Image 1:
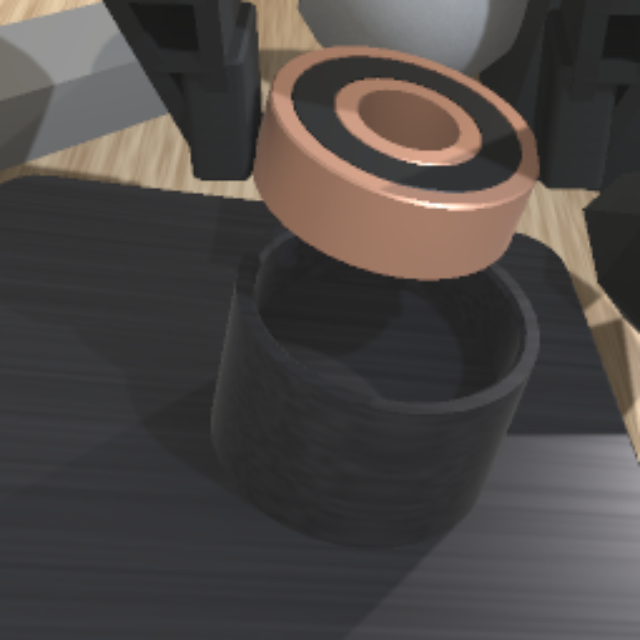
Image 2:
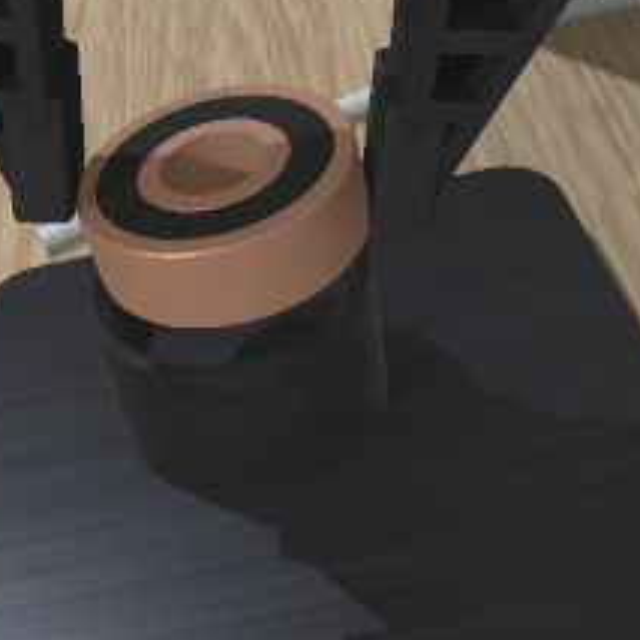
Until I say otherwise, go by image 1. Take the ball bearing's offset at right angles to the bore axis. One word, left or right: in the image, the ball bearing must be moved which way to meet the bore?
right
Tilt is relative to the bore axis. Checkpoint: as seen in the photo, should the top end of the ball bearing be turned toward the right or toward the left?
left
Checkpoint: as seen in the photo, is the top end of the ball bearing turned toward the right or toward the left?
right
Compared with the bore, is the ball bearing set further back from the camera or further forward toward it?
Further back
